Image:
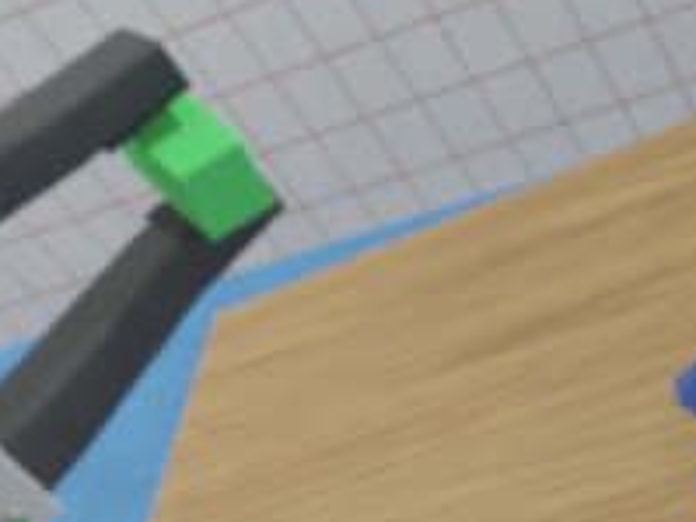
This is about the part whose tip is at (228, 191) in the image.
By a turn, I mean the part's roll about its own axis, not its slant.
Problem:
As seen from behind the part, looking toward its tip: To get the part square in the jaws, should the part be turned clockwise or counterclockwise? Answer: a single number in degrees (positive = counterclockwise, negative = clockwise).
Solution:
-8

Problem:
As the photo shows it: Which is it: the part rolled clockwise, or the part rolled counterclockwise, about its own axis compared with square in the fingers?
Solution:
Clockwise

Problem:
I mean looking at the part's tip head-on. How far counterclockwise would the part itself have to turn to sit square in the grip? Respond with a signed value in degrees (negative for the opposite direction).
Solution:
8

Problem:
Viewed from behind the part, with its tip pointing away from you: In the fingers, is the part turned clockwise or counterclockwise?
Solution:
Counterclockwise
